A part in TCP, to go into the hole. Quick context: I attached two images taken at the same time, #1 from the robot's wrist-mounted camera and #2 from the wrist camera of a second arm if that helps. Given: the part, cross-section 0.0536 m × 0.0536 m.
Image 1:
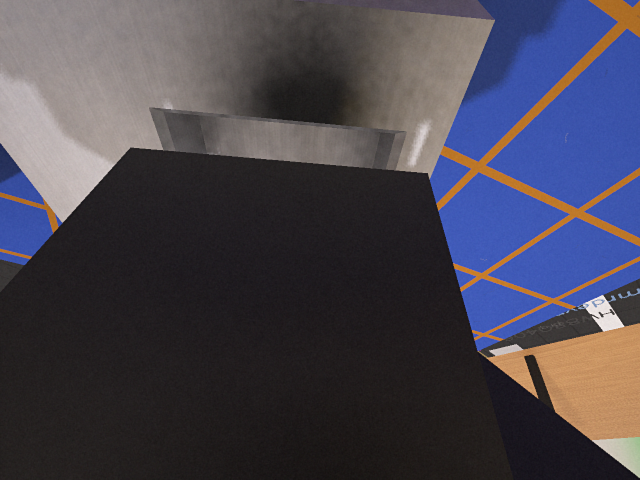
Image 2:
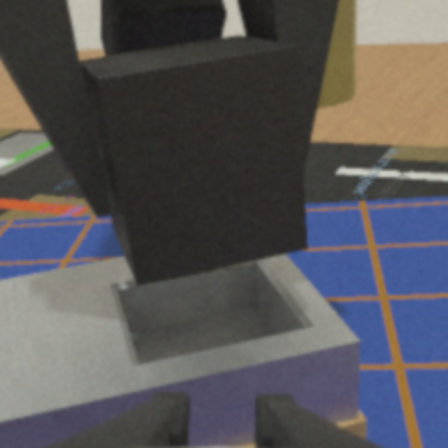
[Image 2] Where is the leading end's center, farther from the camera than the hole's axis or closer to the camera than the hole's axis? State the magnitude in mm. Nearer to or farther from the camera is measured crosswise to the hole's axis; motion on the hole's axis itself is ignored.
Farther, 6.0 mm
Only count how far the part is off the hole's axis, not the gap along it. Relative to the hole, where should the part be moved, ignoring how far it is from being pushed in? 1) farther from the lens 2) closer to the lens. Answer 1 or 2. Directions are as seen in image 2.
2
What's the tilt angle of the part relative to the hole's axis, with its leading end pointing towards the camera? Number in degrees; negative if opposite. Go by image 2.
3
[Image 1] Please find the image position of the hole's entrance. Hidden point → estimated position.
[281, 211]
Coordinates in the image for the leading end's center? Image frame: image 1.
[282, 257]
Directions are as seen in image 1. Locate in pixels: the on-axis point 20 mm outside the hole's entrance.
[270, 267]
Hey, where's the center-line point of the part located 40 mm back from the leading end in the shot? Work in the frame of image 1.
[244, 452]
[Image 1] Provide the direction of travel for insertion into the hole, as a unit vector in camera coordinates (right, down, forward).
[0.06, -0.76, 0.65]
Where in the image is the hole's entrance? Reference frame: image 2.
[204, 303]
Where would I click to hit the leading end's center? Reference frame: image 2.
[203, 240]
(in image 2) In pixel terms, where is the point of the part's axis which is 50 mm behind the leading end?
[181, 81]
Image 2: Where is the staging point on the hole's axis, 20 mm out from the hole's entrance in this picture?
[197, 250]
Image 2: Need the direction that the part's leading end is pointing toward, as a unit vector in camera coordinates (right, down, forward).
[0.12, 0.86, 0.50]
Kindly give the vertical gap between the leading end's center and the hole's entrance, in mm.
20.7 mm
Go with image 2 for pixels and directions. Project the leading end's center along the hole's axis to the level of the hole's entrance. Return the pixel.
[209, 294]
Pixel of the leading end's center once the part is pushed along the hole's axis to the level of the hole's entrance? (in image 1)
[292, 198]
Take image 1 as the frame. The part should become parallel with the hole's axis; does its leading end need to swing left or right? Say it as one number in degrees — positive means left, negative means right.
1
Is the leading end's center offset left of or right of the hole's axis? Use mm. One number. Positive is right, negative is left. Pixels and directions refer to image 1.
2.5
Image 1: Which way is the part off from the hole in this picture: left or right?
right
